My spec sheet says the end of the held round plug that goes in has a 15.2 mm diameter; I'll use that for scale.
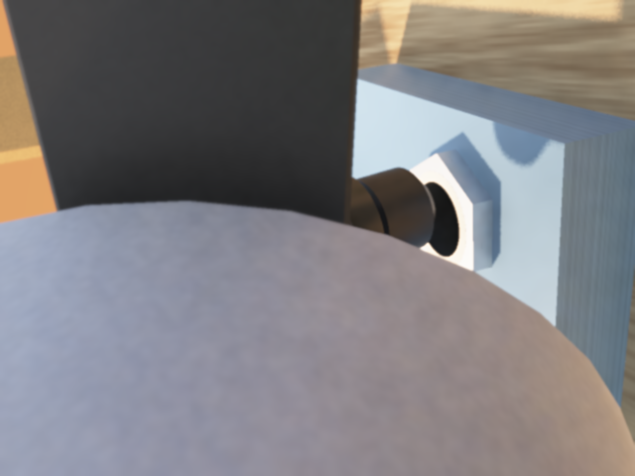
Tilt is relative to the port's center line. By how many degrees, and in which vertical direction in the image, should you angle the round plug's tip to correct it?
4° down
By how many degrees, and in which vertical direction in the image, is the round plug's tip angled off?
4° up
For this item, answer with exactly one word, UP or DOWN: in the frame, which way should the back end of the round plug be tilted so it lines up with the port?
UP
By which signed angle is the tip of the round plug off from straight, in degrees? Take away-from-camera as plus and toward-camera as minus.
+8°
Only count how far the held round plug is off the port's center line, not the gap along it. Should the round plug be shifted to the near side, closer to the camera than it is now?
No
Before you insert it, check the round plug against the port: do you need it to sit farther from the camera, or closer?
Farther
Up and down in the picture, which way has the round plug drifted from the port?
Up
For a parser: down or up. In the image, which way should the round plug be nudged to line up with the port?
down
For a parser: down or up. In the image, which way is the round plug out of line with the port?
up
